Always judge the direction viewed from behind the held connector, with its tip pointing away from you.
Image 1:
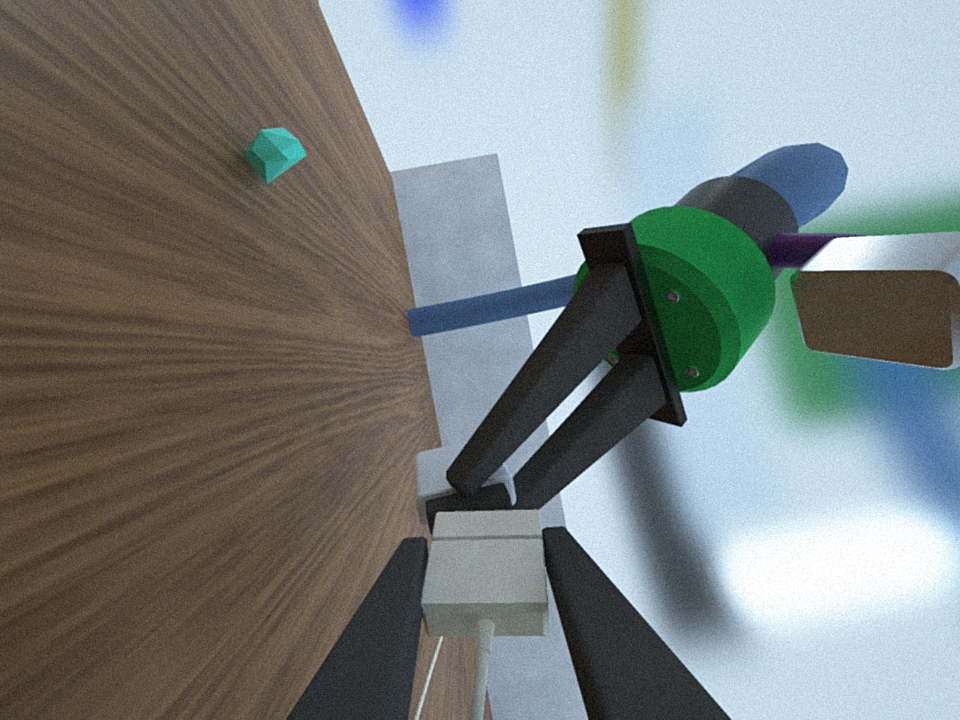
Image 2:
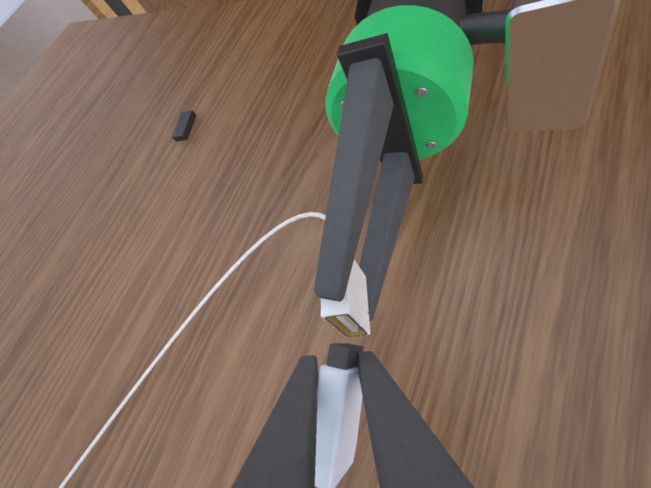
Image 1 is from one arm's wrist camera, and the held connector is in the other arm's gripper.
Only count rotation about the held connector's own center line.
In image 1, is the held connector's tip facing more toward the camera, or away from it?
Toward
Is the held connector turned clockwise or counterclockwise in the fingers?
Counterclockwise
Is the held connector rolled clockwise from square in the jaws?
No
